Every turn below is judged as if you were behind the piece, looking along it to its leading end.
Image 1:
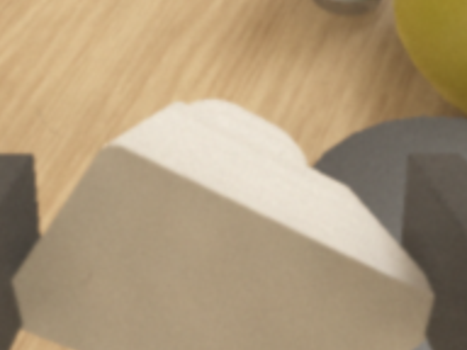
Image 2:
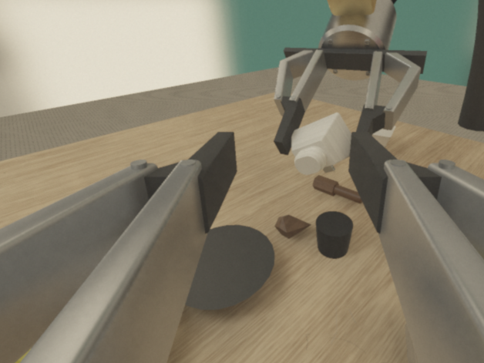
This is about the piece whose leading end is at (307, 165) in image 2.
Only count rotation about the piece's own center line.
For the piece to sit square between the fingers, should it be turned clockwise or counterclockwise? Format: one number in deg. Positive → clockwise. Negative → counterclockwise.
-31
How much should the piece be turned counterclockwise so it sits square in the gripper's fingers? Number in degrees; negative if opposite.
31
